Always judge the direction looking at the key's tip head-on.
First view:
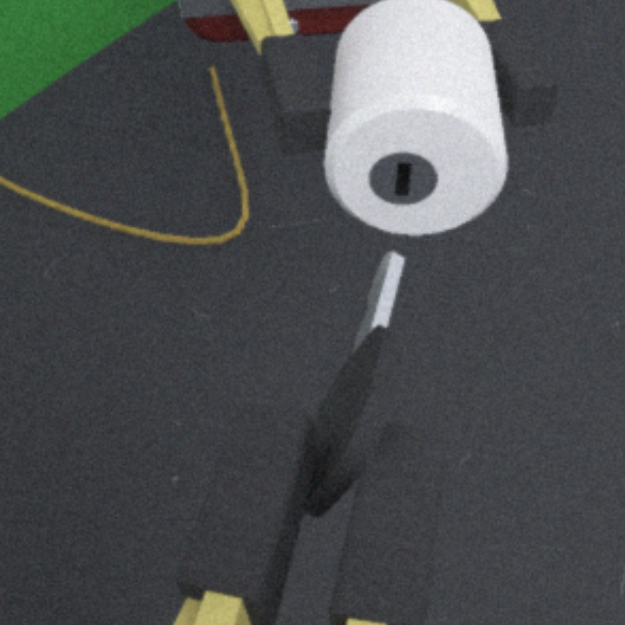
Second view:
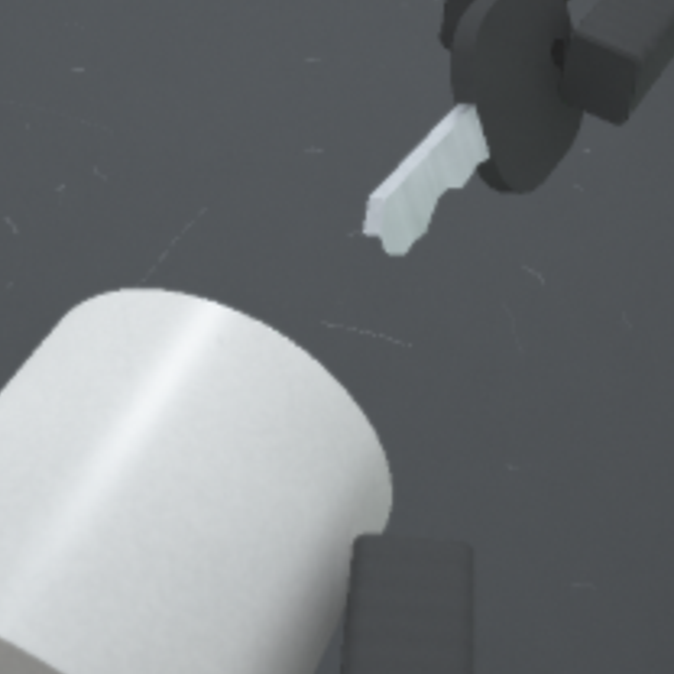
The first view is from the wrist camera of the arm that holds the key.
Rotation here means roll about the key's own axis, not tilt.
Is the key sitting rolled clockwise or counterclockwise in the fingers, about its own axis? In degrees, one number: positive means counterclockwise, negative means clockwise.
27
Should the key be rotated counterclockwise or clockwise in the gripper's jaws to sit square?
Clockwise
